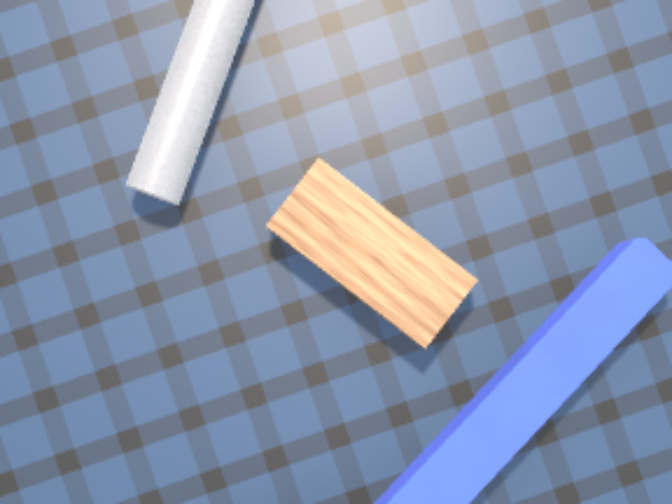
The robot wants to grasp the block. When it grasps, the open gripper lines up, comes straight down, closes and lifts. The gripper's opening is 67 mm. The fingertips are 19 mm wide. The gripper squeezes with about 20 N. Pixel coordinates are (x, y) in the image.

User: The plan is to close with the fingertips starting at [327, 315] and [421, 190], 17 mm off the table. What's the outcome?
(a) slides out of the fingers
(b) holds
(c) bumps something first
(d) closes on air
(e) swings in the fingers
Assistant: b
